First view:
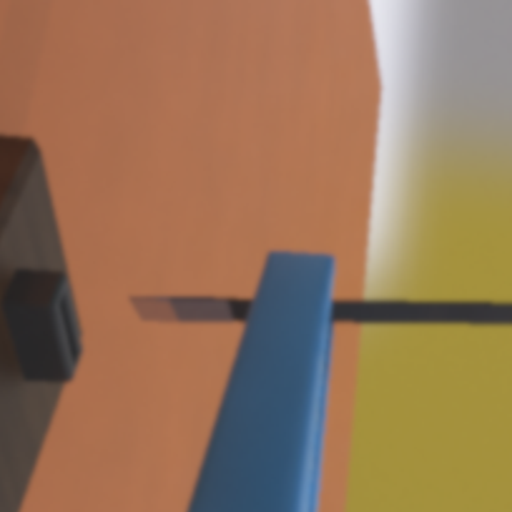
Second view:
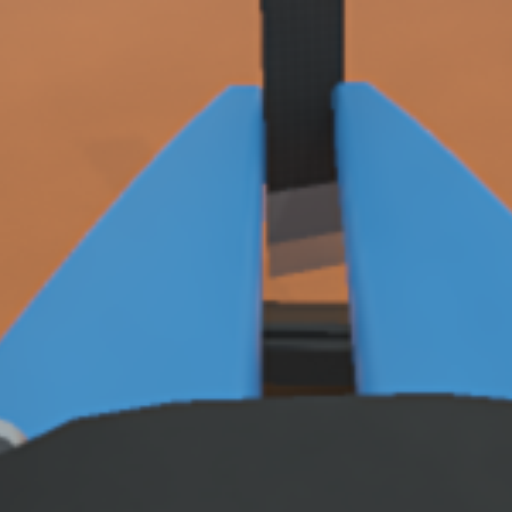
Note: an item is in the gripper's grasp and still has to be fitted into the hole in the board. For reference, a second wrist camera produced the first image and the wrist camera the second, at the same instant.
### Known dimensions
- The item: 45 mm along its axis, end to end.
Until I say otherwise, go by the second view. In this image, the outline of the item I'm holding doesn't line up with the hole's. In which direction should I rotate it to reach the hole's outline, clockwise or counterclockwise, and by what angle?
Clockwise, 24°.
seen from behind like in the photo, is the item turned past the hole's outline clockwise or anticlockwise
anticlockwise
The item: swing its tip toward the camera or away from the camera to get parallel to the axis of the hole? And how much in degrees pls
away, 4°
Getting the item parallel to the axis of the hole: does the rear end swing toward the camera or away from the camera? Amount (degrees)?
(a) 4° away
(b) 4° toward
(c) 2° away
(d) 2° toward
b
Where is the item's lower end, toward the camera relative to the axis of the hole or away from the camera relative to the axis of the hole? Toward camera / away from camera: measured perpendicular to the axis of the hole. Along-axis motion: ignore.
away
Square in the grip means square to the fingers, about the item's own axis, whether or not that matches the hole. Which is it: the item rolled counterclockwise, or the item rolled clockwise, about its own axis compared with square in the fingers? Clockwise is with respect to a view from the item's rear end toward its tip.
counterclockwise
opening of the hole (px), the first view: (69, 328)
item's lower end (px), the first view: (136, 309)
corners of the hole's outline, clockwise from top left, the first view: (64, 292), (79, 352), (74, 364), (60, 304)
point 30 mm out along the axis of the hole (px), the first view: (354, 346)
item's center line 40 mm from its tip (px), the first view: (498, 313)
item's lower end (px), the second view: (308, 270)
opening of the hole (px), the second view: (309, 333)
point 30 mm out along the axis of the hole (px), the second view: (300, 83)
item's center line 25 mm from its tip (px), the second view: (303, 54)
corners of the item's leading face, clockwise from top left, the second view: (267, 276), (345, 261), (347, 263), (269, 278)
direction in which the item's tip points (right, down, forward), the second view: [0.02, 0.96, 0.29]
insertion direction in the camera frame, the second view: [0.04, 0.93, 0.36]
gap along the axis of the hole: 6 mm
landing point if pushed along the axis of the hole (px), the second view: (309, 317)
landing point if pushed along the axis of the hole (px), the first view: (78, 305)
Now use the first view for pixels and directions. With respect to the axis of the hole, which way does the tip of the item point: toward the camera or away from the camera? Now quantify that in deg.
toward, 3°
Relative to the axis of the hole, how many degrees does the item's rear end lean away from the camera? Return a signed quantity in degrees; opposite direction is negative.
+3
